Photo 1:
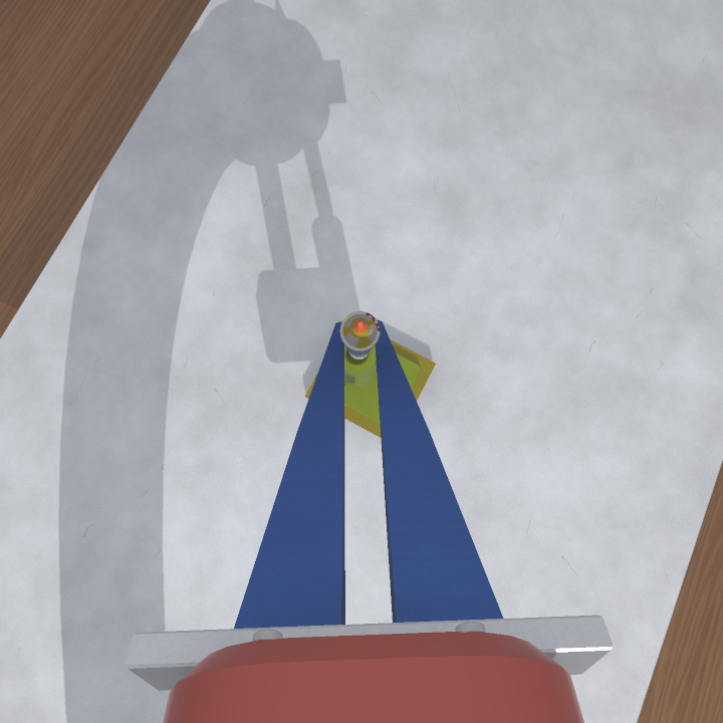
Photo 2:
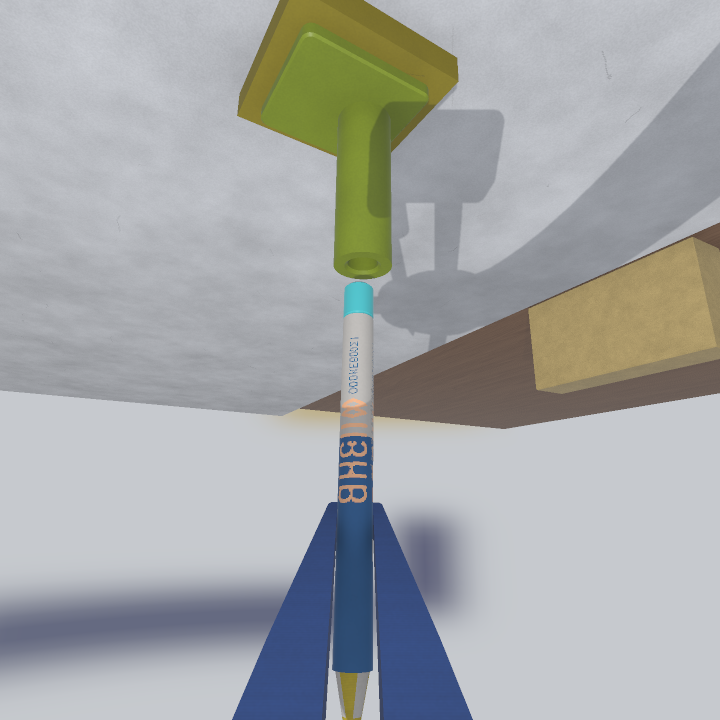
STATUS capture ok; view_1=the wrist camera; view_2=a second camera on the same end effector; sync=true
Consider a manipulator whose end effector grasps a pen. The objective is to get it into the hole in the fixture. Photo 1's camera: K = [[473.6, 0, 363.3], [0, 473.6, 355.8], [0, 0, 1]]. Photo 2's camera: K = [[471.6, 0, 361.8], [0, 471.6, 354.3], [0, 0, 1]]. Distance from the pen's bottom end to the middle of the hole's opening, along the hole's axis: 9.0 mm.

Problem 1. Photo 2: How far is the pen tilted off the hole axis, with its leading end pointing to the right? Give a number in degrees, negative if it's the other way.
0
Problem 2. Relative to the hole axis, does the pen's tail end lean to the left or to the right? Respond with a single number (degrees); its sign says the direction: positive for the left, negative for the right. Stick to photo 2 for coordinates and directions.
0
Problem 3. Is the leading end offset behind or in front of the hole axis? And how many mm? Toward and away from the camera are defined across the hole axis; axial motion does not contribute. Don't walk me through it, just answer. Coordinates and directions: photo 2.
0.0 mm
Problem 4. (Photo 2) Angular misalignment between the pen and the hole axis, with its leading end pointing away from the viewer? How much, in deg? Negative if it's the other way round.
9
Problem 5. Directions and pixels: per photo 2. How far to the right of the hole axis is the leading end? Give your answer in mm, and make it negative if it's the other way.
-1.4
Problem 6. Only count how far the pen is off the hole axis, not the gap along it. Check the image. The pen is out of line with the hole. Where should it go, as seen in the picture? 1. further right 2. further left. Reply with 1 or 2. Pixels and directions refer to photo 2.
1
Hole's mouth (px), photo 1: [356, 352]
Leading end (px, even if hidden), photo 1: [358, 349]
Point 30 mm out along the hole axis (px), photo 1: [355, 340]
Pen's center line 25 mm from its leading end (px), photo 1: [359, 347]
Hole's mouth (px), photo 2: [362, 266]
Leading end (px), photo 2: [358, 288]
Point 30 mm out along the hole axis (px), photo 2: [361, 341]
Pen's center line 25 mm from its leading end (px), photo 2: [357, 348]
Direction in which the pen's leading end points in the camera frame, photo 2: [0.01, -0.90, 0.43]
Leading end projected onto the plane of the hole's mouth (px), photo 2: [359, 266]
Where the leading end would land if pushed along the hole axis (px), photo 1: [359, 352]
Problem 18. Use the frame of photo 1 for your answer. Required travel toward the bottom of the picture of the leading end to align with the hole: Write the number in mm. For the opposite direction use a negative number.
0.0
